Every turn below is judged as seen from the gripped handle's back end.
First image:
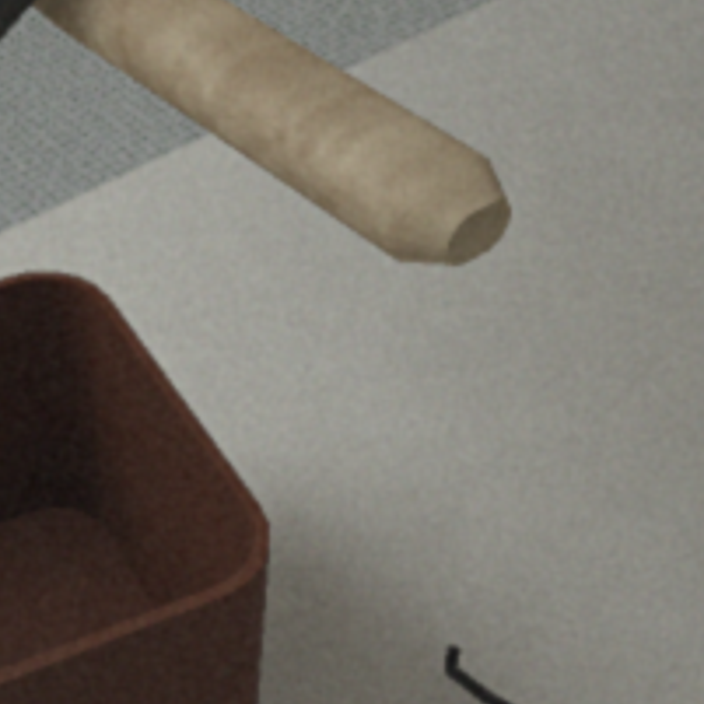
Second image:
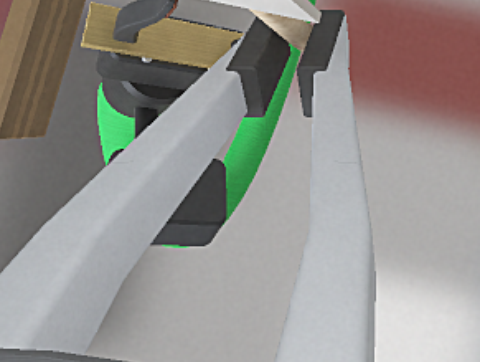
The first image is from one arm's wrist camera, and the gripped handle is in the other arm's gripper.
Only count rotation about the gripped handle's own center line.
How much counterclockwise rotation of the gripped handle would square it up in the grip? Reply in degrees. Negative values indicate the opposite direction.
11.9
